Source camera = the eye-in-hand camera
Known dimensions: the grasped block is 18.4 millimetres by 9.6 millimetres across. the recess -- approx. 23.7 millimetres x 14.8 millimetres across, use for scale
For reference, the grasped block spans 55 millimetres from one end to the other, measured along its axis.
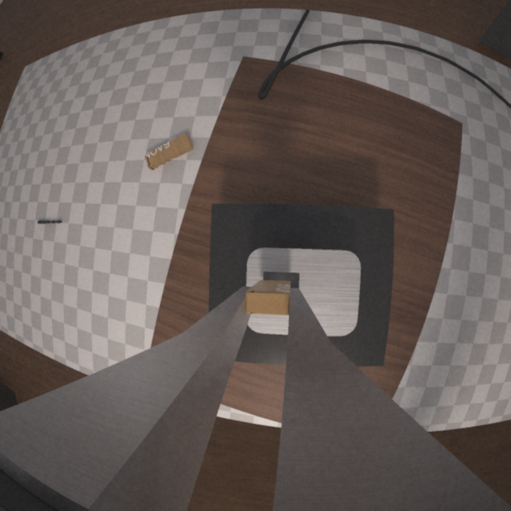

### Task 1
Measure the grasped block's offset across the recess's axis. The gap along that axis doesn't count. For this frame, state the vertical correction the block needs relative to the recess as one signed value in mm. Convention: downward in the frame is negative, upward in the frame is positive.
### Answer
+1.9 mm
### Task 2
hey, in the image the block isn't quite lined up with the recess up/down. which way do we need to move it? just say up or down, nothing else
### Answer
up
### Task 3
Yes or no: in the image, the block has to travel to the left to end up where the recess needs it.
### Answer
No
